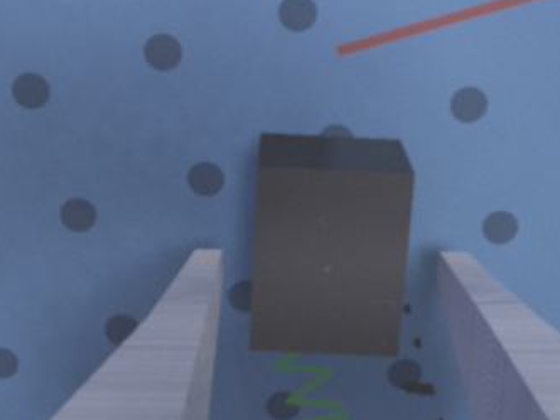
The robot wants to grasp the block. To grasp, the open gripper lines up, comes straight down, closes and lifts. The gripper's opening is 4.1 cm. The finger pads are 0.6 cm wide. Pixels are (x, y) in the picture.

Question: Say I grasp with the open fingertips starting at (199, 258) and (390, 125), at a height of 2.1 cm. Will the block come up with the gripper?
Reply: No.
